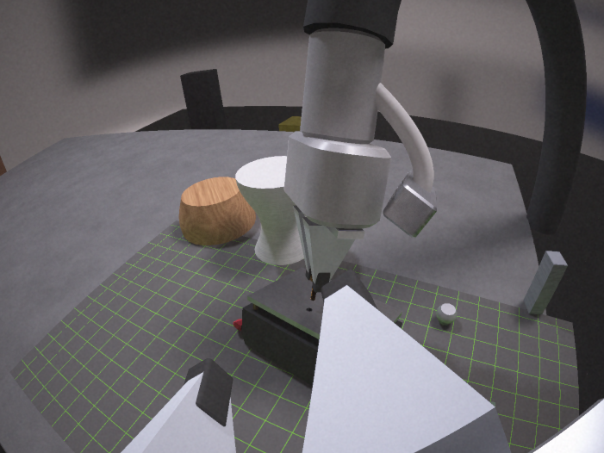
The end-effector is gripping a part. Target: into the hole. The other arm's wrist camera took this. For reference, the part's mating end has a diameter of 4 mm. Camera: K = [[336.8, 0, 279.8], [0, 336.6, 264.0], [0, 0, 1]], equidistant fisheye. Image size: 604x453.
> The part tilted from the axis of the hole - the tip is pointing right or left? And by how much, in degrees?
0 degrees
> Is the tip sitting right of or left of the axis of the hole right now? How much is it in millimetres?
1.5 mm right
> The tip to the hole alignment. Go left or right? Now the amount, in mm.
1.5 mm left
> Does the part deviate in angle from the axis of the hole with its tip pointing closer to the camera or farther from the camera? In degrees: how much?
Hard to tell from this view: probably between 34 degrees closer and 10 degrees farther. A closer look or another angle would help.
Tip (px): (312, 299)
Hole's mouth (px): (309, 309)
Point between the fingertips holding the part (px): (316, 283)
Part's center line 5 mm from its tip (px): (313, 294)
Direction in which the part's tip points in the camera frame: [-0.08, 0.89, 0.45]
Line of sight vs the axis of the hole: 56 degrees
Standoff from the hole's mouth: 9.4 mm
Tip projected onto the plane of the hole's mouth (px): (311, 309)
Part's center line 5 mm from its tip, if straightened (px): (313, 294)
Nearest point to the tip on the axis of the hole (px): (310, 300)
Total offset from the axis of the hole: 2.0 mm
